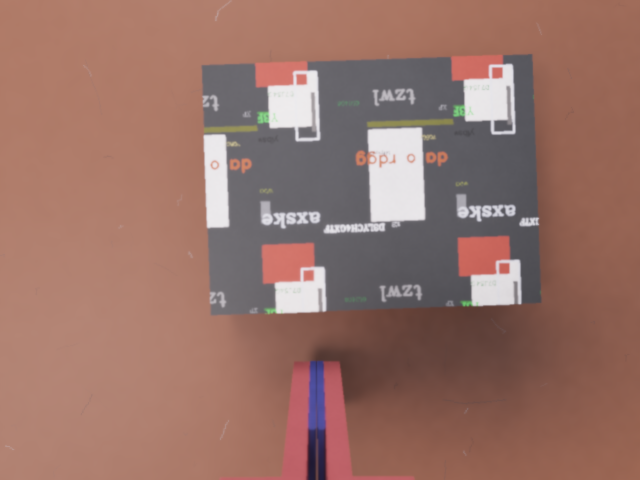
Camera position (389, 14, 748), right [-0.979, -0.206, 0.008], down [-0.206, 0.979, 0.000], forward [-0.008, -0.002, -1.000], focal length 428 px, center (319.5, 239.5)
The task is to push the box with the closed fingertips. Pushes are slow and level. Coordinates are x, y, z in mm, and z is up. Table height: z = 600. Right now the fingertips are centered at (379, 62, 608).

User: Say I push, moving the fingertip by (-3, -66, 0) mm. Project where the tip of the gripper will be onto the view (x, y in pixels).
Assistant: (367, 193)

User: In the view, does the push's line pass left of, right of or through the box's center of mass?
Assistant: Through it

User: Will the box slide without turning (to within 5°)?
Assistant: Yes.

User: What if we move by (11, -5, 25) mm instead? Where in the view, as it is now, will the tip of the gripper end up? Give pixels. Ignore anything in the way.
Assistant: (281, 394)

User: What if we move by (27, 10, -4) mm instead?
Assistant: (232, 396)

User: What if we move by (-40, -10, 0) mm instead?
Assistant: (442, 384)
